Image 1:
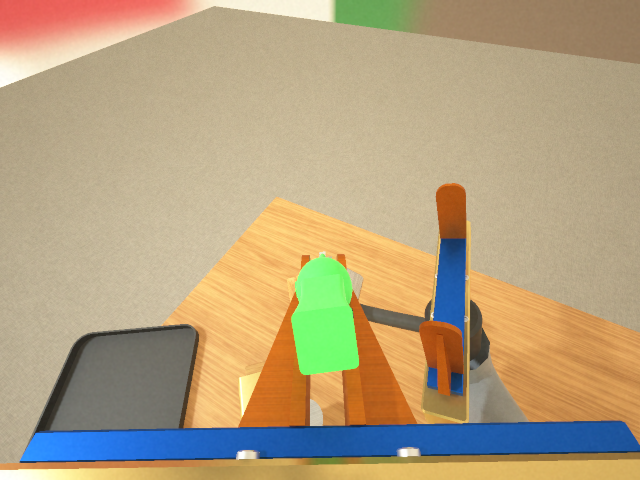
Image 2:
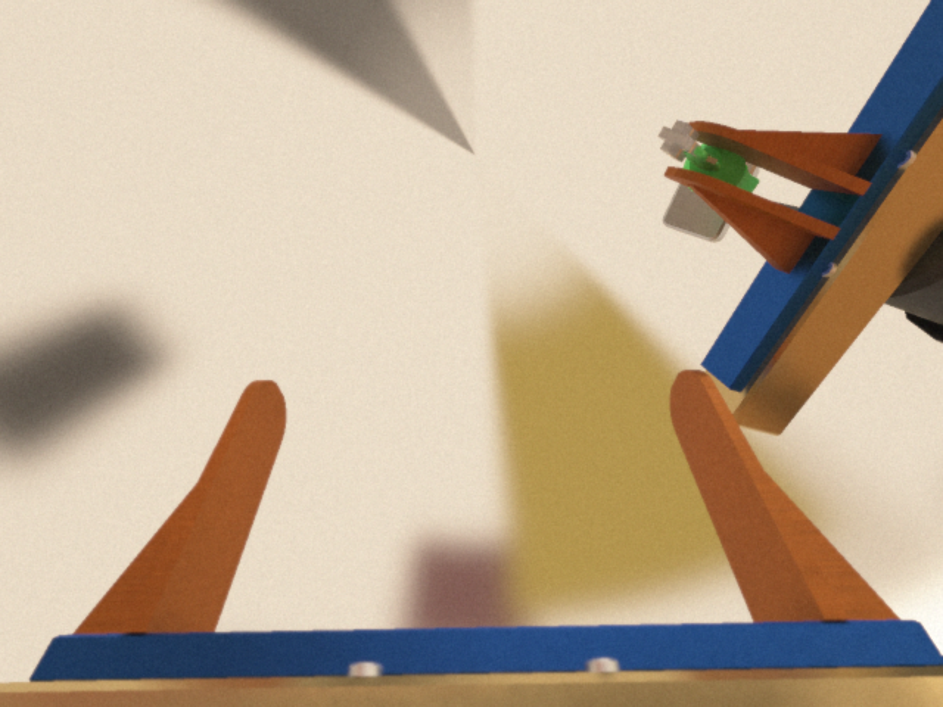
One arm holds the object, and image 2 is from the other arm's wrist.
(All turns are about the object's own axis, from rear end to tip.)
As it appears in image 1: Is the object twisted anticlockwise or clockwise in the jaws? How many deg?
Anticlockwise, 7°
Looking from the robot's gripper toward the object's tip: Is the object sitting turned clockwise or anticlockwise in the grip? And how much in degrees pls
Anticlockwise, 7°
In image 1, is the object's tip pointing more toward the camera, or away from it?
Away
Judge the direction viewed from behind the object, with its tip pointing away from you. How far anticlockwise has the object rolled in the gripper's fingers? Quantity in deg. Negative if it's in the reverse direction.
+7
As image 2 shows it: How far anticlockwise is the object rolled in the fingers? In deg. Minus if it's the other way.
-7
